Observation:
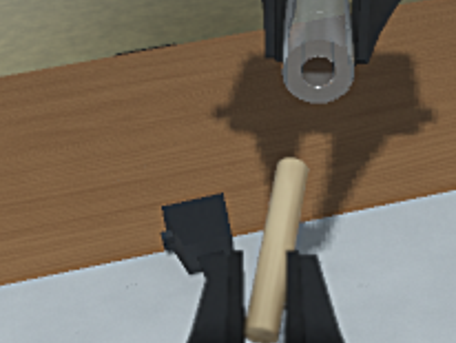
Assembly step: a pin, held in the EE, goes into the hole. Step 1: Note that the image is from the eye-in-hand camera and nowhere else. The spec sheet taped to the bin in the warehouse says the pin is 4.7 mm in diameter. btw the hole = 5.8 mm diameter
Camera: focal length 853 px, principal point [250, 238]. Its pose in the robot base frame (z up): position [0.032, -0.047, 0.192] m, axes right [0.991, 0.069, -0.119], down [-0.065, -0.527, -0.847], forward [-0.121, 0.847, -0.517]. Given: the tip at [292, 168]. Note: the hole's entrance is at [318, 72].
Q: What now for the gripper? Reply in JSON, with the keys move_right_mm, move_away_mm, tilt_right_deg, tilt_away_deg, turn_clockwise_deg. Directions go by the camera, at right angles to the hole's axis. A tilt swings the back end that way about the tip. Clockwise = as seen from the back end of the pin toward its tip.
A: {"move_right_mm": 4.0, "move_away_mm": 0.6, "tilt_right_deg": 8, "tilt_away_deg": -14, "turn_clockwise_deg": 0}

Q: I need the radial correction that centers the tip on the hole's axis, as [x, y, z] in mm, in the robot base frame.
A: [3.9, 0.1, -1.0]

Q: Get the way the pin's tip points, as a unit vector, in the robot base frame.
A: [0.16, 0.91, 0.38]

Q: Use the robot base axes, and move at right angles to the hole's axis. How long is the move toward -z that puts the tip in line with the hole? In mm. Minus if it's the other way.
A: 1.0

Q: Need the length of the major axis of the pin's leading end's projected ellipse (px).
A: 32

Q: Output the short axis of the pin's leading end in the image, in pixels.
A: 20

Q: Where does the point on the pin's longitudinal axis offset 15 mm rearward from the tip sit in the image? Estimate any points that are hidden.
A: [276, 251]

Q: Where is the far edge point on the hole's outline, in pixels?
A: [318, 87]

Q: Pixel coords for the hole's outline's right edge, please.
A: [335, 72]

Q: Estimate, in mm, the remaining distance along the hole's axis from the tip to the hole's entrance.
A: 28.6 mm

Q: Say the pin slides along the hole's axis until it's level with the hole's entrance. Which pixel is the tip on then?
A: [295, 69]

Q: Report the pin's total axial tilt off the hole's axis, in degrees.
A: 16
